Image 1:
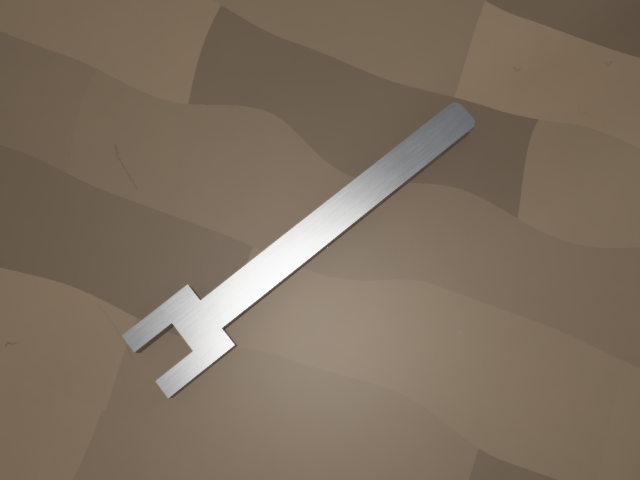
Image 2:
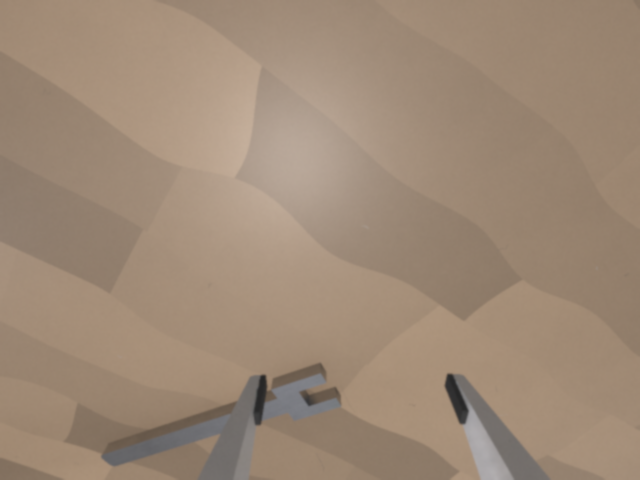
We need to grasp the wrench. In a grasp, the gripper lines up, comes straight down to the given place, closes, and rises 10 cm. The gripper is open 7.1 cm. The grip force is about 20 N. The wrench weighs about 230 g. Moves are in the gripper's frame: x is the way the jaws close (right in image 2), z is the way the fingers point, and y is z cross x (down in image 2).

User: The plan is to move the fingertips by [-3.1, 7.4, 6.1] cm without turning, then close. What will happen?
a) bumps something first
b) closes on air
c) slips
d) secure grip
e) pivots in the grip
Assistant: d

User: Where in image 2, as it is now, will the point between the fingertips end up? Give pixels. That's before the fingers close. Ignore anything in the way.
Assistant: [296, 384]

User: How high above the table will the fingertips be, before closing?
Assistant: 0.5 cm
